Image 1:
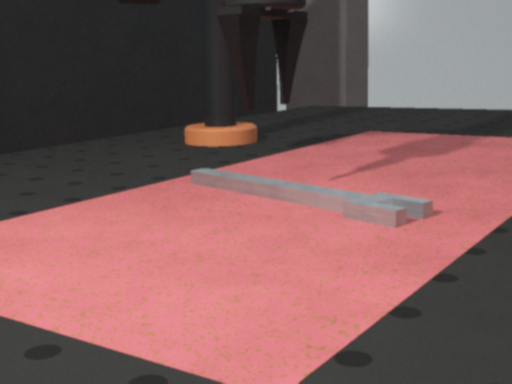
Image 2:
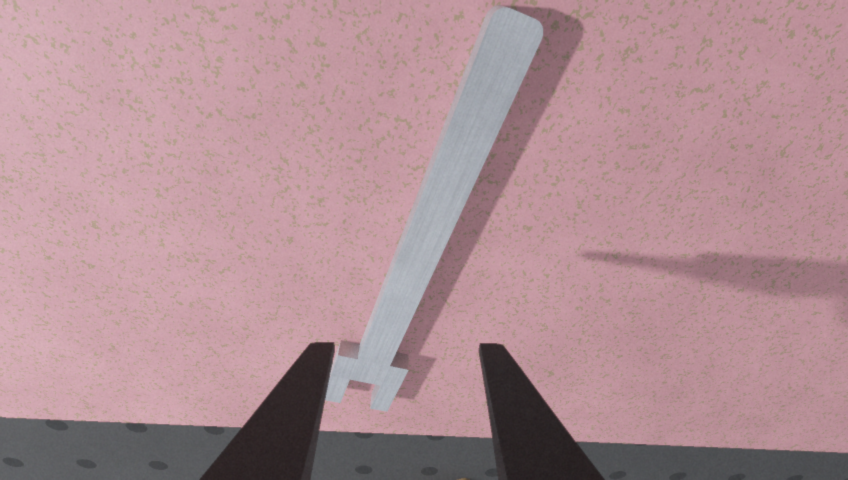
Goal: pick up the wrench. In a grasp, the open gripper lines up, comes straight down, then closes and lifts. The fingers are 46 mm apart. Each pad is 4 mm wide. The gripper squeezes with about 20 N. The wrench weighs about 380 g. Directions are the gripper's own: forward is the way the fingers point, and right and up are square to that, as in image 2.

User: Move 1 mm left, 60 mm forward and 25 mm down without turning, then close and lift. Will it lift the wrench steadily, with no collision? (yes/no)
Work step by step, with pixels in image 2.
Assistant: Open fingertips: (358, 282) and (453, 283)
Their height above the table: 7 mm
Way in: clear.
The fingers overlap it by 3 mm from their tips.
Width at the pads: 20 mm
Once gripped, the pads press on it about 15° from head-on.
Weight: about 380 g
Center of mass: (406, 280), 0 mm horizontally from the middle of where it's gripped
The pads can hold that.
Answer: yes

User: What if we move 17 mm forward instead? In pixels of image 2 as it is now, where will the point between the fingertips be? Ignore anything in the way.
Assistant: (408, 307)

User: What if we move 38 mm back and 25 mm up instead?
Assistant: (406, 408)

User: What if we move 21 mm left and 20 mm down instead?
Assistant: (346, 384)

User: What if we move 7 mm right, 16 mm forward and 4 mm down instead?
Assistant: (428, 319)

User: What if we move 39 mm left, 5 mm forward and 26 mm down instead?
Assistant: (298, 383)

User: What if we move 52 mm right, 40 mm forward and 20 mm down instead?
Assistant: (528, 307)

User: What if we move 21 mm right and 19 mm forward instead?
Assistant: (466, 305)
